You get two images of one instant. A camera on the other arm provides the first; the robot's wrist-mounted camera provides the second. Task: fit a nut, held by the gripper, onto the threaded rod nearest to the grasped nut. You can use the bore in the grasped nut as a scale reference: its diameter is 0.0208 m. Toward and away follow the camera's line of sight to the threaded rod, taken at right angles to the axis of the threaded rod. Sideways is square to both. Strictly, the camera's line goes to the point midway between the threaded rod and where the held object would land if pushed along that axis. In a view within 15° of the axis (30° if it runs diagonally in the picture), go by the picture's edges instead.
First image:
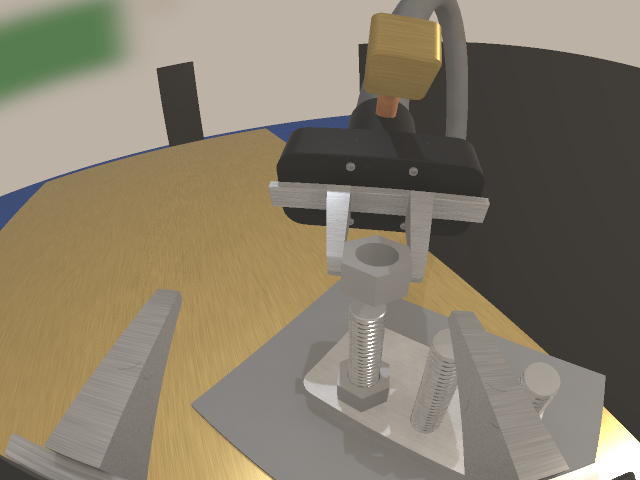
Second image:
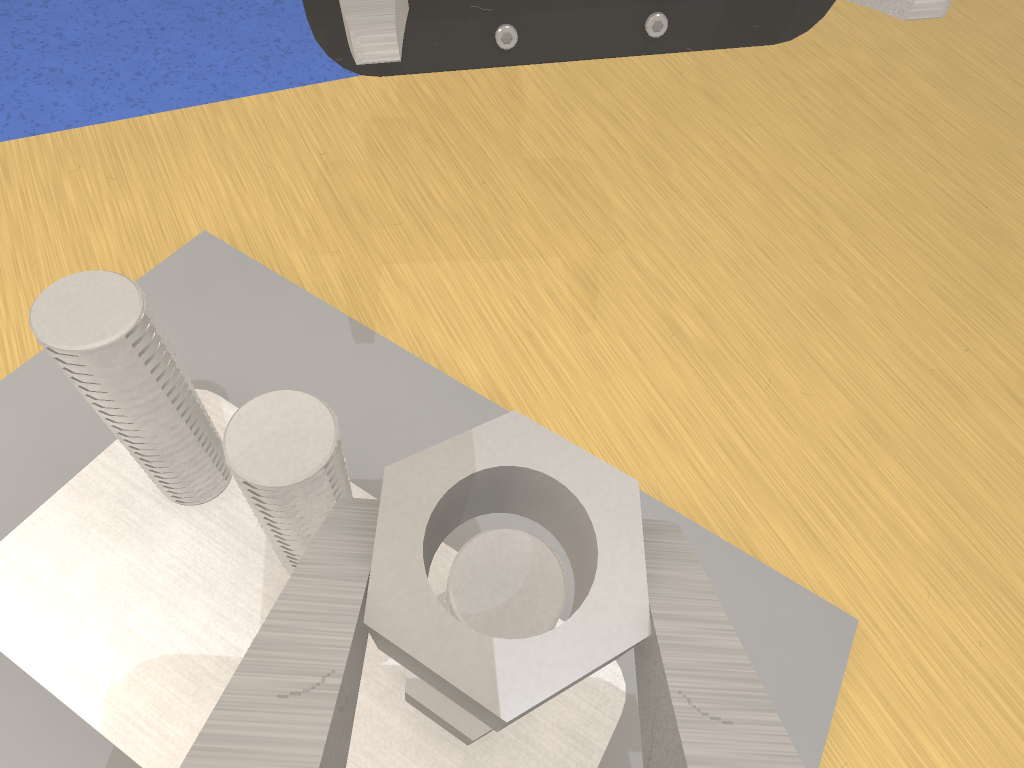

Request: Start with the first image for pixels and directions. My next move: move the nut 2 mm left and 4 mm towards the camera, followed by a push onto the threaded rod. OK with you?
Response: Not yet. Tilt the nut's rear end 3 degrees left, pivoting on its bottom. Then make that move, and push it straight on.
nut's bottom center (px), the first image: [374, 283]
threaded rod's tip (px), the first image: [368, 306]
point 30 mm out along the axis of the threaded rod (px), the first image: [370, 258]
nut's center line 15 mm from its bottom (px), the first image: [376, 257]
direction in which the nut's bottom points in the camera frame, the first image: [0.00, 0.86, 0.50]
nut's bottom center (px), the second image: [501, 583]
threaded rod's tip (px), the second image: [508, 583]
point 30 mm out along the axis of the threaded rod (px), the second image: [539, 515]
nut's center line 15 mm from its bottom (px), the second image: [509, 551]
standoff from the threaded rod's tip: 13 mm
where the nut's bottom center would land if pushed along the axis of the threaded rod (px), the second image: [492, 605]
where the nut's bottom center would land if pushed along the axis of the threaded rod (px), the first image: [372, 302]
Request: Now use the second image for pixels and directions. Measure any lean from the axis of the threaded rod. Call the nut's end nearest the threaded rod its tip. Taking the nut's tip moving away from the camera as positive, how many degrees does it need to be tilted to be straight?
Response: -2°
